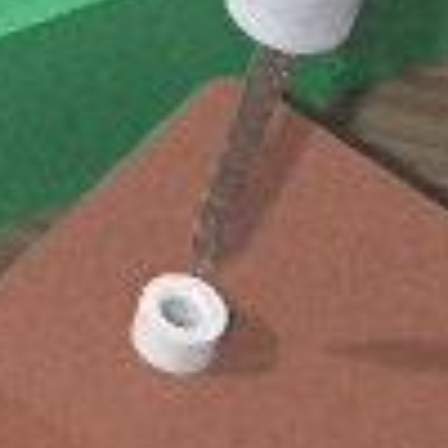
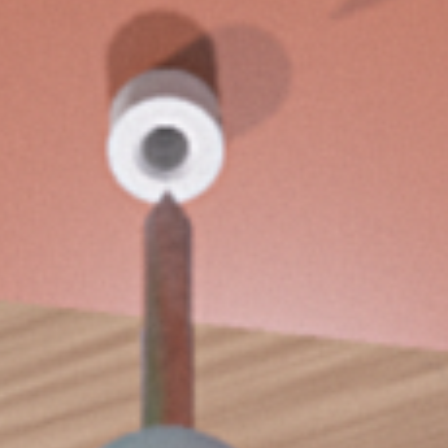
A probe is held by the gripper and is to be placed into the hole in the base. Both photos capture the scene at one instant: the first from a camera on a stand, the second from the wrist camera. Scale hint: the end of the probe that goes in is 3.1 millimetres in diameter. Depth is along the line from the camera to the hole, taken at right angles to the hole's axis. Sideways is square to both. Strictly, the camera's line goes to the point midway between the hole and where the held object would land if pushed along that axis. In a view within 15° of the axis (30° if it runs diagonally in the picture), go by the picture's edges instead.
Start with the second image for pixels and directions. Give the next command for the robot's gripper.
It's lined up and straight, so push it straight in.
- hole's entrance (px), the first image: (184, 308)
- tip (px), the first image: (198, 270)
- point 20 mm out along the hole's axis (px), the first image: (234, 161)
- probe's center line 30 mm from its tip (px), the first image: (277, 38)
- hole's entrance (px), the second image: (165, 151)
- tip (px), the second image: (167, 191)
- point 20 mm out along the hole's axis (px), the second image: (165, 311)
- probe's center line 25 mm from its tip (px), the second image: (167, 410)
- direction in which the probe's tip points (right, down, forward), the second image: [0.00, -0.66, 0.75]
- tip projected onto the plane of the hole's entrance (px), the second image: (167, 151)
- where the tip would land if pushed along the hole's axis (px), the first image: (185, 309)
